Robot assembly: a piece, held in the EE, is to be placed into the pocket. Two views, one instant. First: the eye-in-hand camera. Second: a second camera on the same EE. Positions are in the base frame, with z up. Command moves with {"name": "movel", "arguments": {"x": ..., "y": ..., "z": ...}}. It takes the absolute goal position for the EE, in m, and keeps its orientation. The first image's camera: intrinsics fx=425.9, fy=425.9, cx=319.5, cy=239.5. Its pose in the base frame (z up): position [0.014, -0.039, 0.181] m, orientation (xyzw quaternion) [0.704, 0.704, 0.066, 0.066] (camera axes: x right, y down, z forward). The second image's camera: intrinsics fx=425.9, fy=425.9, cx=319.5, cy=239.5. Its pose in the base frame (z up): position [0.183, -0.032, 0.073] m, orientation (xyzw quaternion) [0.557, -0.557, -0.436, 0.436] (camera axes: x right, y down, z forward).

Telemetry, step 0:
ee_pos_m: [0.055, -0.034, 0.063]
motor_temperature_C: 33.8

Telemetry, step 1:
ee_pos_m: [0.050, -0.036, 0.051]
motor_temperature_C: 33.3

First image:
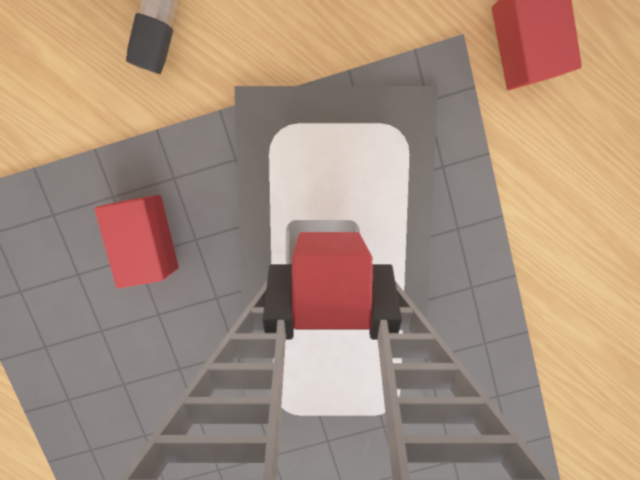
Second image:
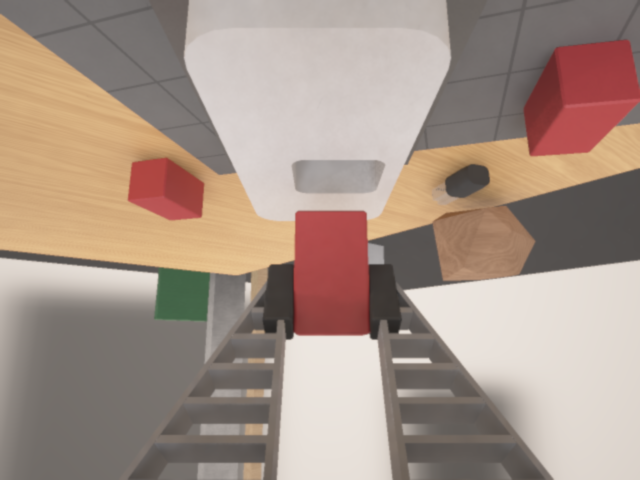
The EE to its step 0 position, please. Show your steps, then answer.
Now at [0.050, -0.036, 0.051]
Move by [0.005, 0.002, 0.012]
x: 0.050 + 0.005 = 0.055
y: -0.036 + 0.002 = -0.034
z: 0.051 + 0.012 = 0.063
=> {"name": "movel", "arguments": {"x": 0.055, "y": -0.034, "z": 0.063}}

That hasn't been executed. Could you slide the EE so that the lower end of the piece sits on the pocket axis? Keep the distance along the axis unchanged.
{"name": "movel", "arguments": {"x": 0.051, "y": -0.038, "z": 0.051}}

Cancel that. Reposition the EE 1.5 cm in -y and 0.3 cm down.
{"name": "movel", "arguments": {"x": 0.050, "y": -0.051, "z": 0.048}}
